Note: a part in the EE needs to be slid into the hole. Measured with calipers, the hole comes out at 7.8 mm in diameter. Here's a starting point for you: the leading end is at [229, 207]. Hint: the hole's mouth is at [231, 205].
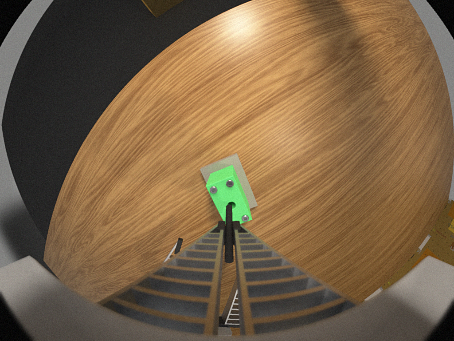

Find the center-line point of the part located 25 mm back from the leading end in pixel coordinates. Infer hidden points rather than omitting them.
[229, 226]
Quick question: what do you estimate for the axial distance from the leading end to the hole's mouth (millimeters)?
6
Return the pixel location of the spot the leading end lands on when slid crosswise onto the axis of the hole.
[231, 208]
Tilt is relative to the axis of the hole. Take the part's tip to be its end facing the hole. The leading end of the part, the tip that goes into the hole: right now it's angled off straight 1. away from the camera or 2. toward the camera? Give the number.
2
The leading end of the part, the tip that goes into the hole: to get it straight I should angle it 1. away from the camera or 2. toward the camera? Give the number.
1
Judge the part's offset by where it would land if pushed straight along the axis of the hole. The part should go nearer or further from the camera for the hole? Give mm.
Further, 2 mm.
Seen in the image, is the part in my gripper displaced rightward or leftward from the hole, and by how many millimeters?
Leftward, 2 mm
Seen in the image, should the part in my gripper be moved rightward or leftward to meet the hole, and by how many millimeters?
Rightward, 2 mm
